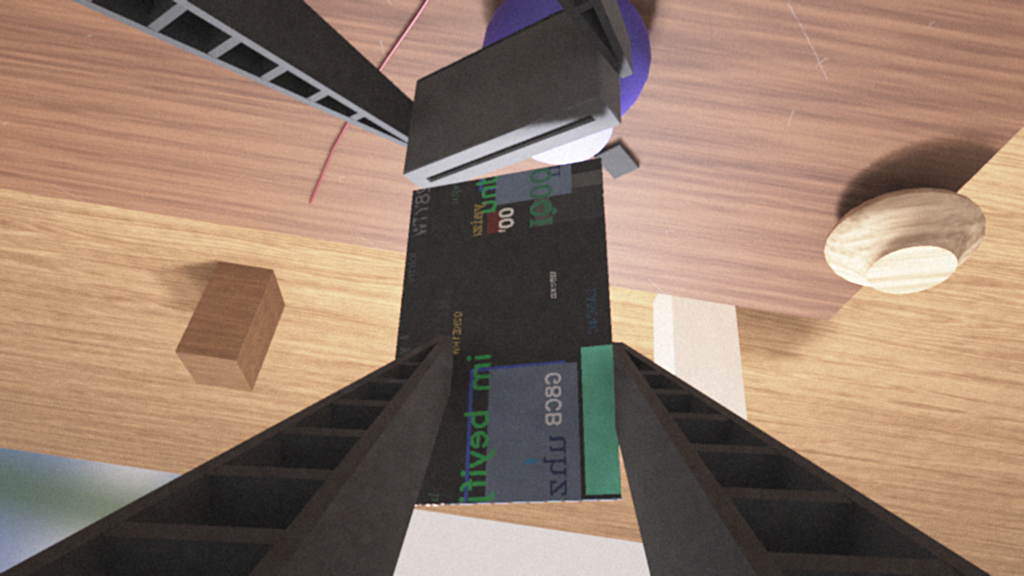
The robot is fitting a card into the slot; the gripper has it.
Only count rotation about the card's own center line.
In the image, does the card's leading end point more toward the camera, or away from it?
Away

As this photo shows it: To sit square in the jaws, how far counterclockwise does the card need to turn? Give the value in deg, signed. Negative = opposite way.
-16
